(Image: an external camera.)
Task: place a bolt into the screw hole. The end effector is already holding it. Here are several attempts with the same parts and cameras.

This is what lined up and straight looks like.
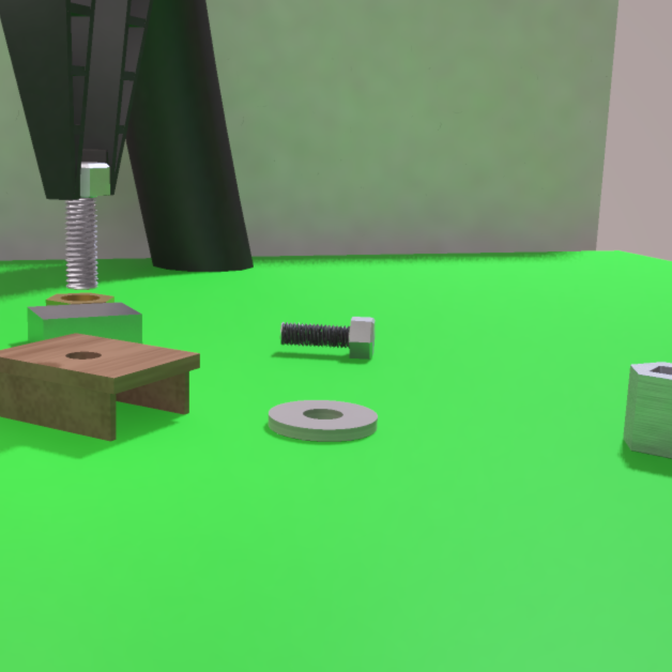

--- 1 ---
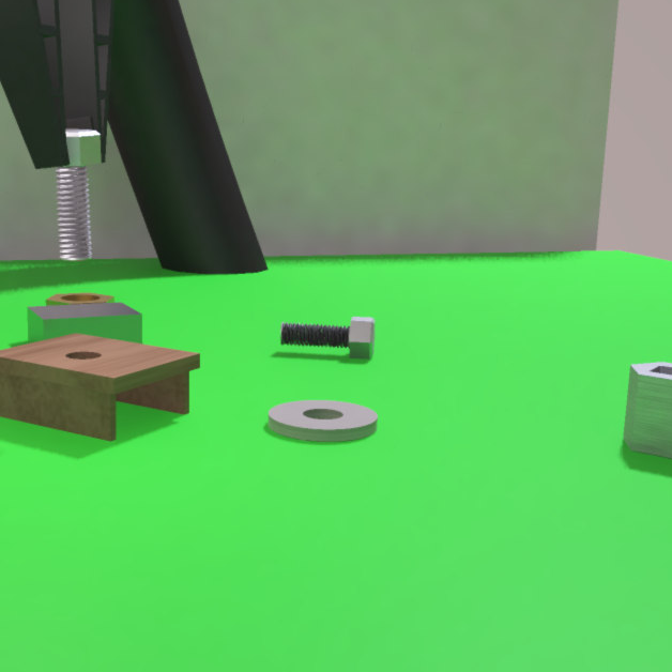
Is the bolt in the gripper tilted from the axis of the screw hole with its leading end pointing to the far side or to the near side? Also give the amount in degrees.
Far side, 2.9°
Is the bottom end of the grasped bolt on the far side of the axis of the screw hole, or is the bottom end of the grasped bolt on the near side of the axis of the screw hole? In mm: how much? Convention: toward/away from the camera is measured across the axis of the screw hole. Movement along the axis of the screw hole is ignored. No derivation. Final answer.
Near side, 3.8 mm
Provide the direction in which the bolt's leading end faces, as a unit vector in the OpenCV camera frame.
[-0.01, 0.96, 0.28]

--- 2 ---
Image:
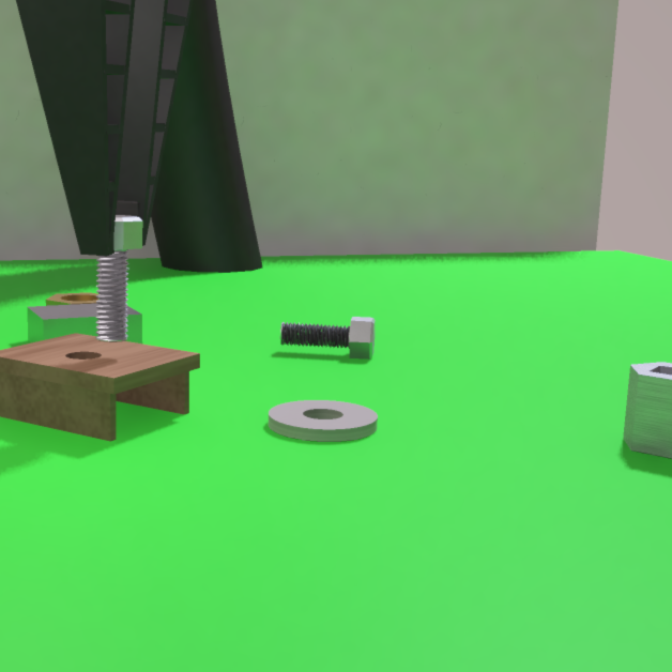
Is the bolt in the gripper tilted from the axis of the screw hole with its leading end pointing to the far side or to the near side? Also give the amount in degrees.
Near side, 1.8°
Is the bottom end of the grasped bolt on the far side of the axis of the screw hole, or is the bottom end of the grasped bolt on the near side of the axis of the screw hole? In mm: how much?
Near side, 6.0 mm
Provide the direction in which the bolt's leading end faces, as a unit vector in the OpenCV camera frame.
[-0.04, 0.98, 0.19]

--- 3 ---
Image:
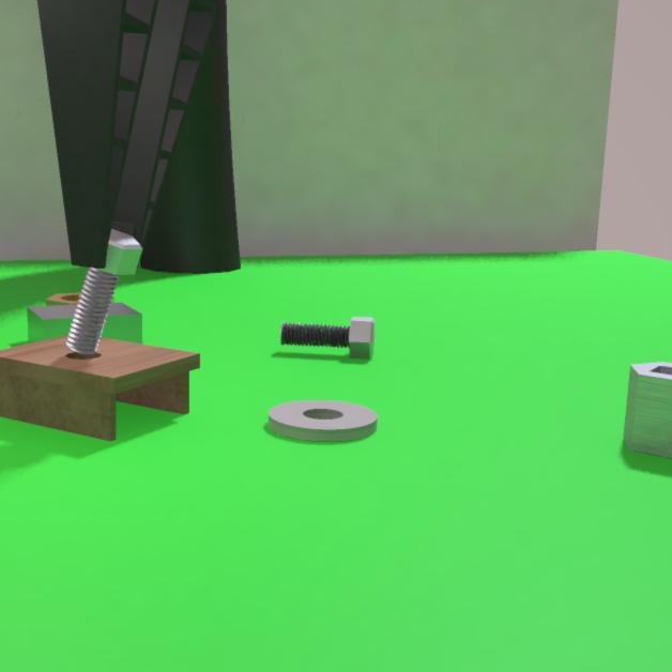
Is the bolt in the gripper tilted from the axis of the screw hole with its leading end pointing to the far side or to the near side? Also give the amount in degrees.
Far side, 9.2°
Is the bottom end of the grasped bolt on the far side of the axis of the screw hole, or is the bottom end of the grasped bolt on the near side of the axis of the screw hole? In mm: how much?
Near side, 1.7 mm
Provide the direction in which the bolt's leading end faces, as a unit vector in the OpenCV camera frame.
[-0.34, 0.89, 0.31]

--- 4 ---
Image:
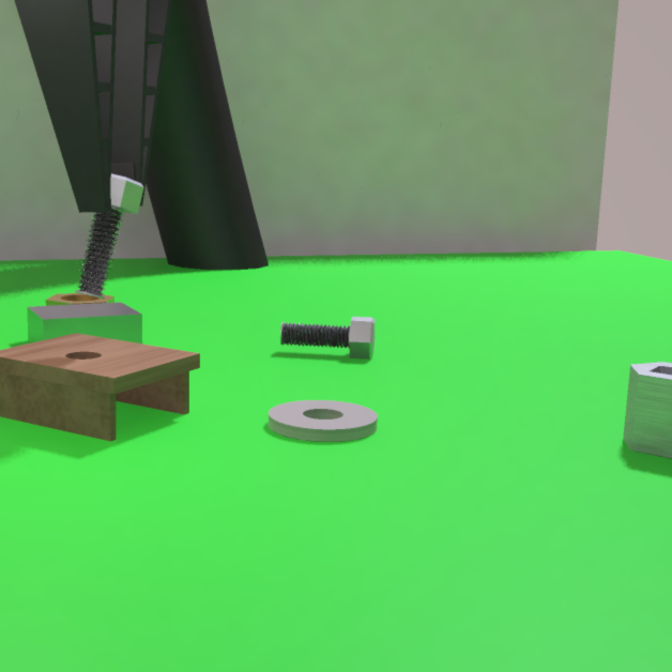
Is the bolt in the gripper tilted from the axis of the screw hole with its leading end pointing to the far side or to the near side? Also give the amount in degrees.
Near side, 9.5°
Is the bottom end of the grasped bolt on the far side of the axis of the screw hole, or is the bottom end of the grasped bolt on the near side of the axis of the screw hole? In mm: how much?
Far side, 4.8 mm
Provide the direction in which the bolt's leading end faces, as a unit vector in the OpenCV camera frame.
[-0.23, 0.97, 0.02]

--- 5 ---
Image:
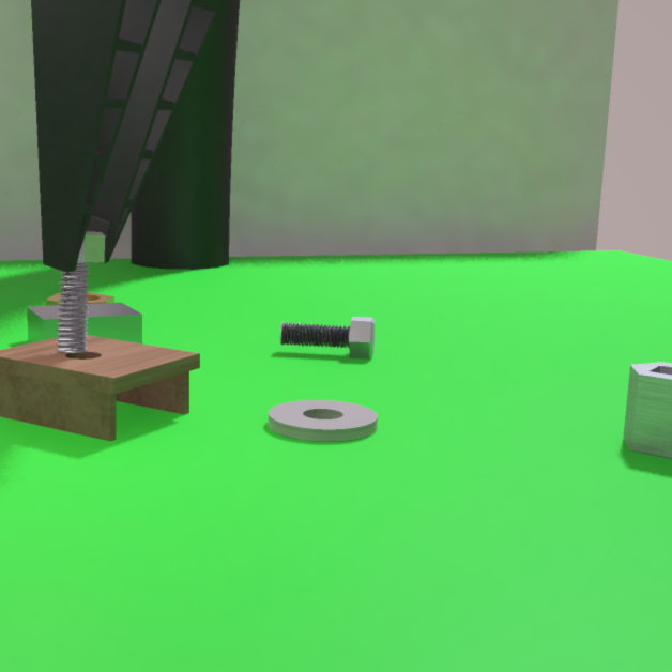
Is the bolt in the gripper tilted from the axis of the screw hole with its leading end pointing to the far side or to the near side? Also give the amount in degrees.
Near side, 6.3°
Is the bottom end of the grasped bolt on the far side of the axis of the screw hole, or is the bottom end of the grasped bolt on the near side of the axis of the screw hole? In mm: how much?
Far side, 2.4 mm
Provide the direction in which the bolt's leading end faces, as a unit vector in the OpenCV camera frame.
[-0.06, 0.99, 0.11]

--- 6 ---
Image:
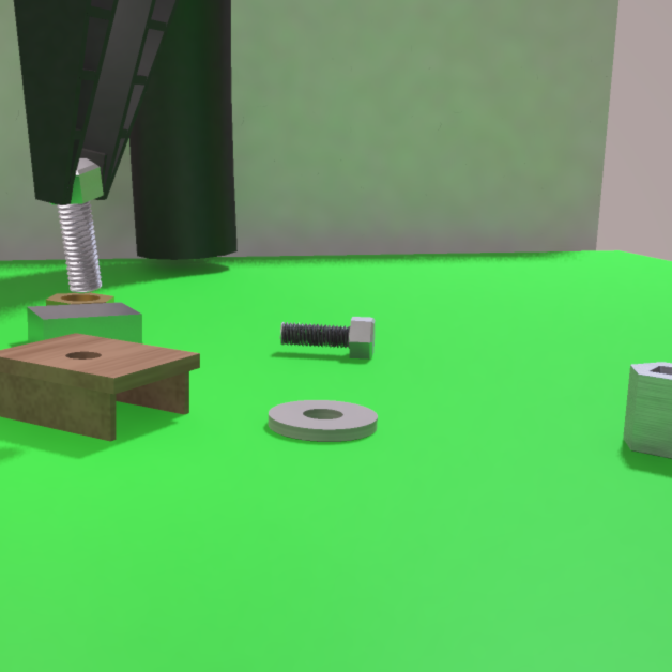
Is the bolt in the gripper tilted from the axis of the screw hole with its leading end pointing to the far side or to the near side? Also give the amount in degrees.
Far side, 11.4°
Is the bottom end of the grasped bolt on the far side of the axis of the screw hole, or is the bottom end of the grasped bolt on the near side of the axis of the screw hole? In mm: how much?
Near side, 8.4 mm
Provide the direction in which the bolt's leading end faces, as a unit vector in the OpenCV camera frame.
[0.05, 0.90, 0.43]

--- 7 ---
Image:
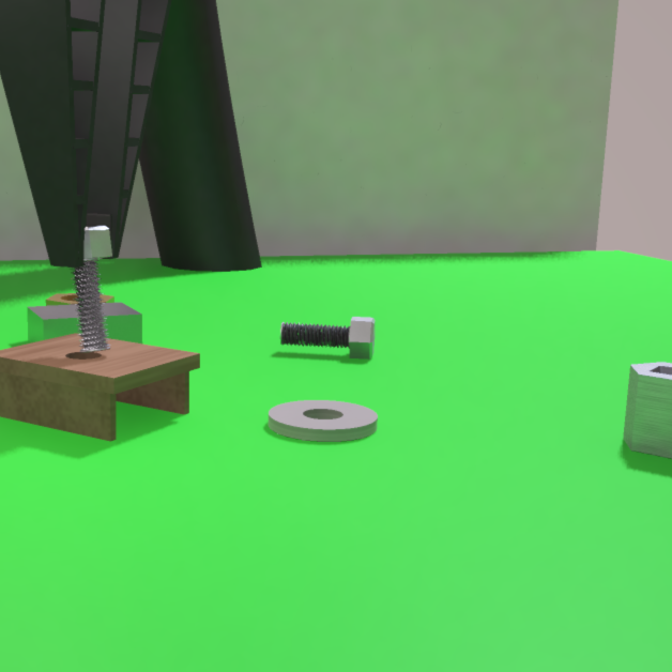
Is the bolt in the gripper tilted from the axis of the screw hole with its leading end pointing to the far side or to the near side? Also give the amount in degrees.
Near side, 9.0°
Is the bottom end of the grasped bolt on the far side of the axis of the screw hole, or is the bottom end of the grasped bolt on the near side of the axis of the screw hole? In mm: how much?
Near side, 2.4 mm
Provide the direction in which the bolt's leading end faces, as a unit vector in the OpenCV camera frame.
[0.11, 0.99, 0.10]
